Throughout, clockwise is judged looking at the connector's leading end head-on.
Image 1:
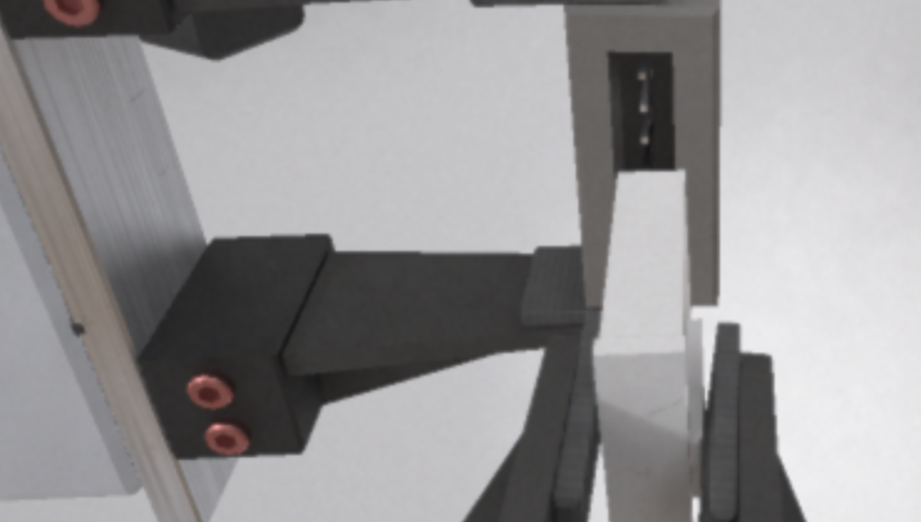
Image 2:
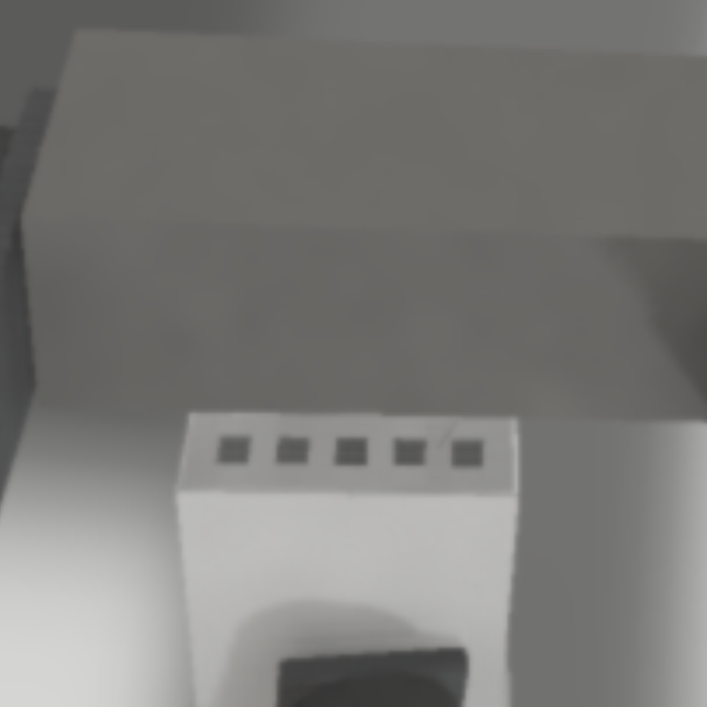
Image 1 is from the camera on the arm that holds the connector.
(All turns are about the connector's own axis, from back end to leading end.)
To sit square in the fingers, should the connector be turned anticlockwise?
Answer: Yes
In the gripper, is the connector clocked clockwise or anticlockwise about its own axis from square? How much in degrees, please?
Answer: Clockwise, 7 deg
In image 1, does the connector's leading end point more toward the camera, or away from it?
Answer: Away
